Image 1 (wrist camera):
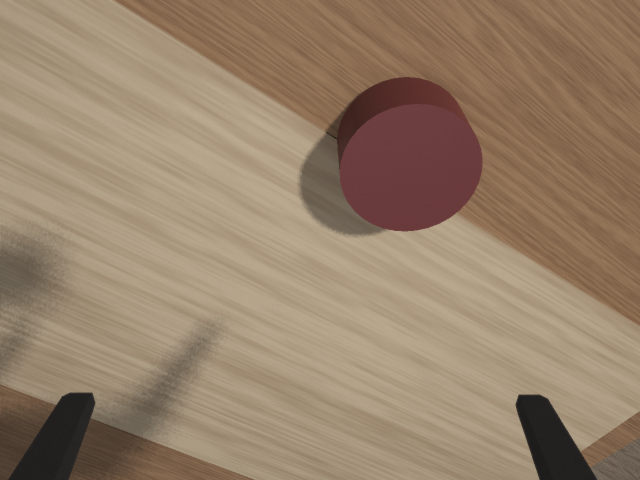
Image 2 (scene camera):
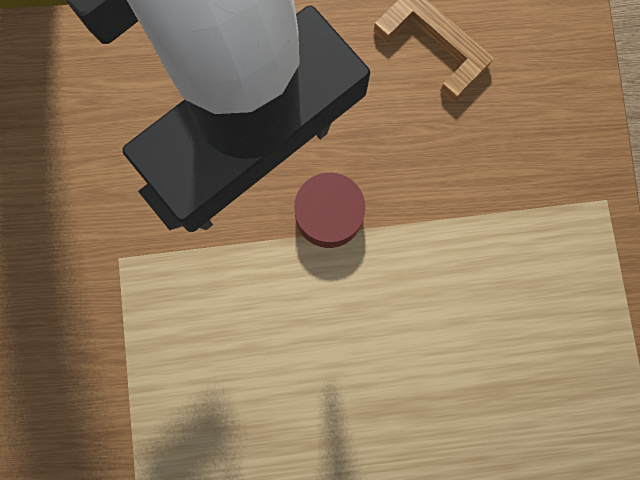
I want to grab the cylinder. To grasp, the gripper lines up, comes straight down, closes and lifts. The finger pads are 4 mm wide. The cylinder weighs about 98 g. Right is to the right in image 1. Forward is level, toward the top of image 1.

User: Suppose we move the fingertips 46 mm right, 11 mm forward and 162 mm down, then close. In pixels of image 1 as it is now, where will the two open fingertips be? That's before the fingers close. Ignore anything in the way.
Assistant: (305, 92) and (519, 95)

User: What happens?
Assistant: It slips out as the fingers close.
